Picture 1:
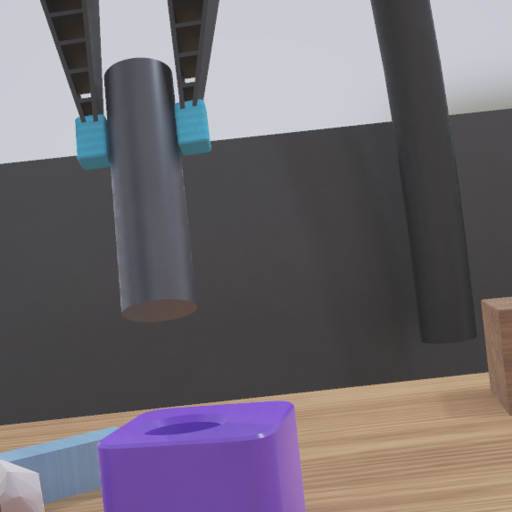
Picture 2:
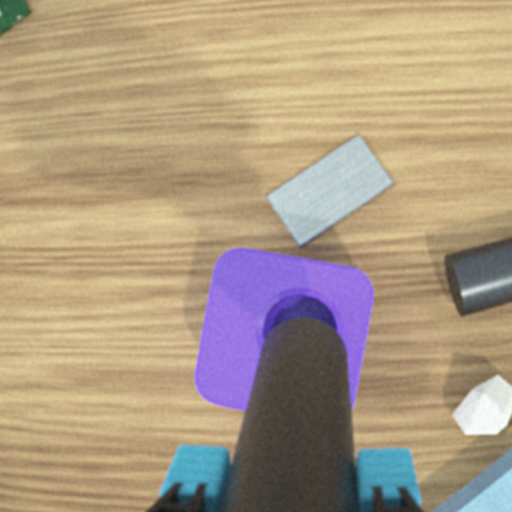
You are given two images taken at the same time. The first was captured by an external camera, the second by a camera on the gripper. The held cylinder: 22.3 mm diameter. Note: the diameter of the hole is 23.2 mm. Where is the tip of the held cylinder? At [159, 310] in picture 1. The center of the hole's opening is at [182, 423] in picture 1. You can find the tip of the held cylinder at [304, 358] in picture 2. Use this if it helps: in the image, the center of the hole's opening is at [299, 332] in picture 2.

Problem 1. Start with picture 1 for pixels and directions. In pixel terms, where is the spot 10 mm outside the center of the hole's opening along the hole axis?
[178, 389]
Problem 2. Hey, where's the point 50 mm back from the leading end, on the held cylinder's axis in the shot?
[145, 159]
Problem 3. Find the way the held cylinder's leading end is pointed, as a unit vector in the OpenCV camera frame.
[0.12, 0.93, -0.34]
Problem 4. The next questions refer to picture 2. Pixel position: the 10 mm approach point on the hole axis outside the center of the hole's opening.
[296, 333]
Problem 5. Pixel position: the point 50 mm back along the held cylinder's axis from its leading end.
[293, 470]
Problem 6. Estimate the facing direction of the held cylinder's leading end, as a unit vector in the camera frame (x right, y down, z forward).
[0.01, -0.18, 0.98]
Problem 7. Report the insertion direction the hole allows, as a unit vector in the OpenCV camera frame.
[0.04, 0.17, 0.98]
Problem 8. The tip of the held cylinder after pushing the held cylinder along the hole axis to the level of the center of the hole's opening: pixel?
[311, 350]
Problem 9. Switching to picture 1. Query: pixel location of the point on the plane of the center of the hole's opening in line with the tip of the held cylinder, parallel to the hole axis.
[171, 421]
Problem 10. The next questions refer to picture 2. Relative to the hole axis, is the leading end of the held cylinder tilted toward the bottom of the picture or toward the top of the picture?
up
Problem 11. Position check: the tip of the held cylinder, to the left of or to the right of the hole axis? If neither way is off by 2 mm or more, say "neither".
right
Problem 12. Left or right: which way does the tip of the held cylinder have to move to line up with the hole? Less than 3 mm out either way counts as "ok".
left
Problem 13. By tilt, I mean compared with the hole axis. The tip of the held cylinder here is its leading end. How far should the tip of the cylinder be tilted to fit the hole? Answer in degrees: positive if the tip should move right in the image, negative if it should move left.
+2°
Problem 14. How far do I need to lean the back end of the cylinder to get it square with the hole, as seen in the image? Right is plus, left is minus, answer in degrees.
-2°
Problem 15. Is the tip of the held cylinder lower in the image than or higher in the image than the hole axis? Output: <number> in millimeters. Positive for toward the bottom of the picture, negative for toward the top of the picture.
5.7
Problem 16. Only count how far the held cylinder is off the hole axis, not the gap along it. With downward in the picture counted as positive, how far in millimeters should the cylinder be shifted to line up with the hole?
-5.7 mm
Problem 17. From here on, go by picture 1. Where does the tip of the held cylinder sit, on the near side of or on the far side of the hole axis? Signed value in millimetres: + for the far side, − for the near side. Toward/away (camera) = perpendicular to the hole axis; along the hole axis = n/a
6.1
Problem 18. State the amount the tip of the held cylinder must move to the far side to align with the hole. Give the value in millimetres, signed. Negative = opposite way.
-6.1
